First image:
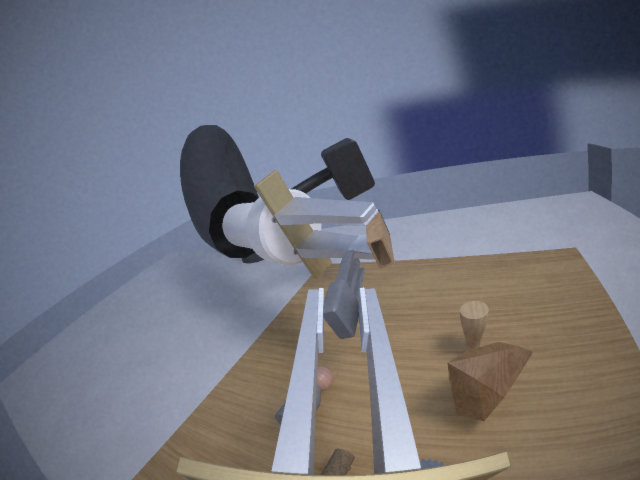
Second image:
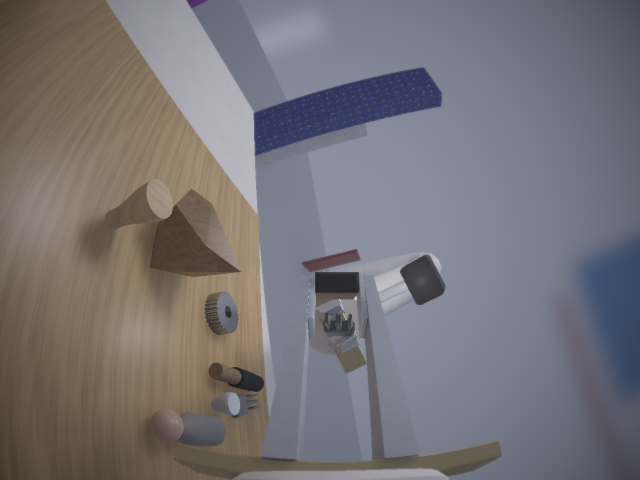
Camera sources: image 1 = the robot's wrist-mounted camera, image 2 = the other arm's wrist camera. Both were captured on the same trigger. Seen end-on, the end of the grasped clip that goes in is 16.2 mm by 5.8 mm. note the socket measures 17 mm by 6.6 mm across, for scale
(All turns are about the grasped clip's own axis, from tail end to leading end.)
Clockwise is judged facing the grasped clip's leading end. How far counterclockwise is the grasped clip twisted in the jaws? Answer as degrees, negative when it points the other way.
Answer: -28.9
